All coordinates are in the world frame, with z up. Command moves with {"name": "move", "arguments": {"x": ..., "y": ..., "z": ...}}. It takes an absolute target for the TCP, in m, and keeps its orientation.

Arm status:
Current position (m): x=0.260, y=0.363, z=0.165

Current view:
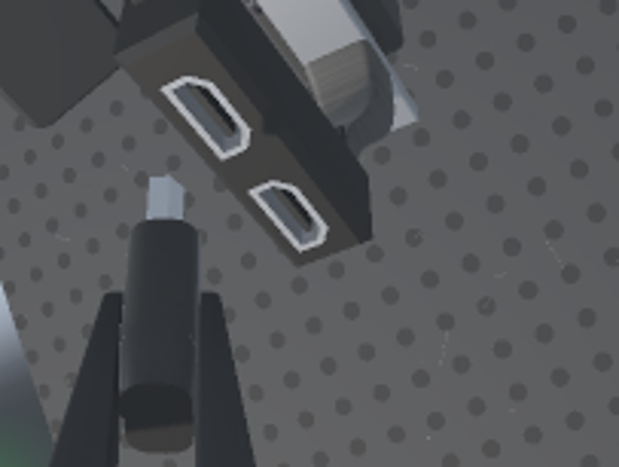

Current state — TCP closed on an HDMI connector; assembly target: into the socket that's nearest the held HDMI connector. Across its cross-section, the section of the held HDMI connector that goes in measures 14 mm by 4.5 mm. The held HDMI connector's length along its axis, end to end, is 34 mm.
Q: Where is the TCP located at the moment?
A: x=0.260, y=0.363, z=0.165
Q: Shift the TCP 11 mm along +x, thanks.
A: {"name": "move", "arguments": {"x": 0.271, "y": 0.363, "z": 0.165}}
